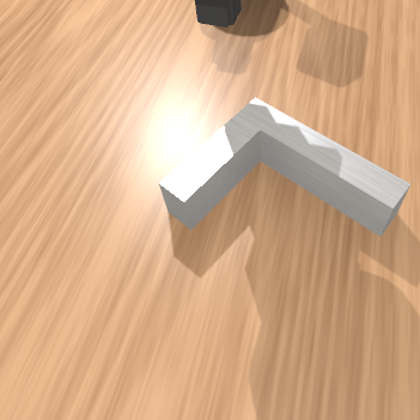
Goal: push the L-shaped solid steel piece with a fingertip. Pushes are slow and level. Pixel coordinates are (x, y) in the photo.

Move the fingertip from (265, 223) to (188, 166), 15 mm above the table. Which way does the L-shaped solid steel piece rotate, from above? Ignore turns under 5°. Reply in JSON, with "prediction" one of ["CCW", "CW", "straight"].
{"prediction": "CW"}
